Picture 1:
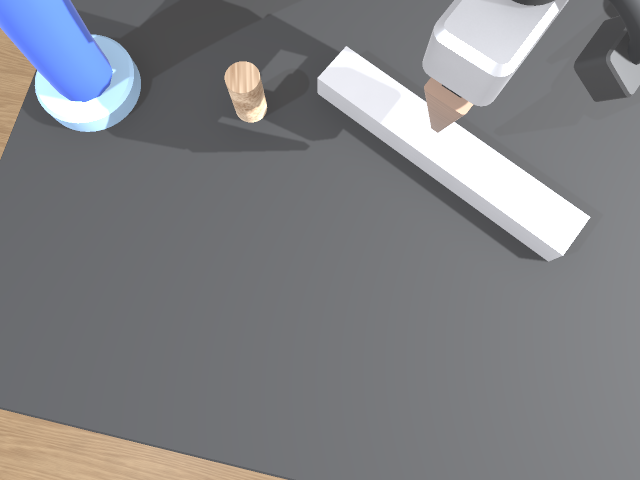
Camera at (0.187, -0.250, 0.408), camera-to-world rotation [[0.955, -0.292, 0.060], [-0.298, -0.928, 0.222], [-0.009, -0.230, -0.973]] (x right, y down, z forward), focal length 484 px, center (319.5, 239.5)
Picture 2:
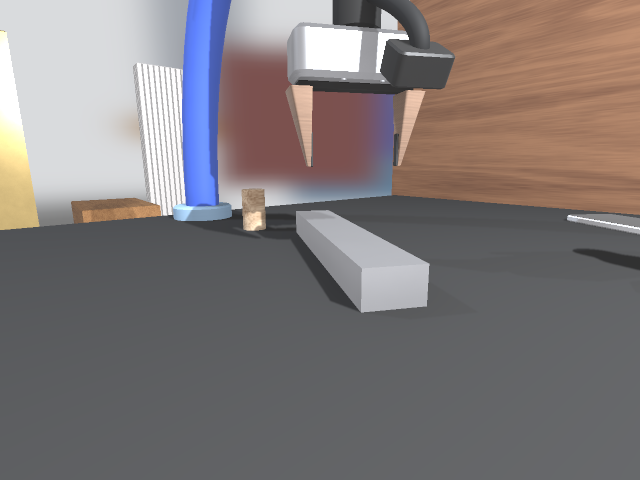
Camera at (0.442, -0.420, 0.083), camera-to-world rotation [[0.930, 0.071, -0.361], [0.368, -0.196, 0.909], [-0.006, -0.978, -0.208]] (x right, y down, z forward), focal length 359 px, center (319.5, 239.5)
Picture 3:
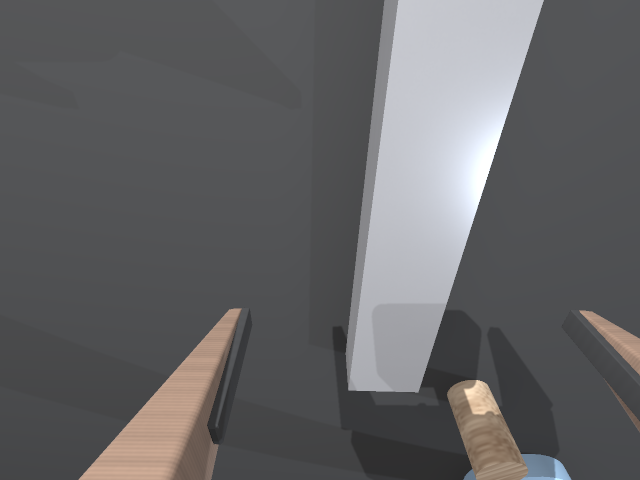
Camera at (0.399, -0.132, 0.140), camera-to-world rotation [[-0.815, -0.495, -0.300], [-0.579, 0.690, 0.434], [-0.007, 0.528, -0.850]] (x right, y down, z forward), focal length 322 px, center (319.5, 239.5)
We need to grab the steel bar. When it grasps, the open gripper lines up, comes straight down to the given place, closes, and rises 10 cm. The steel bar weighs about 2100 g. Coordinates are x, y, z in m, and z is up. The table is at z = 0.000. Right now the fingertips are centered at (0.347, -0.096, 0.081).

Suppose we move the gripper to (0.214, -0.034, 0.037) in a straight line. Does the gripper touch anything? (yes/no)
no
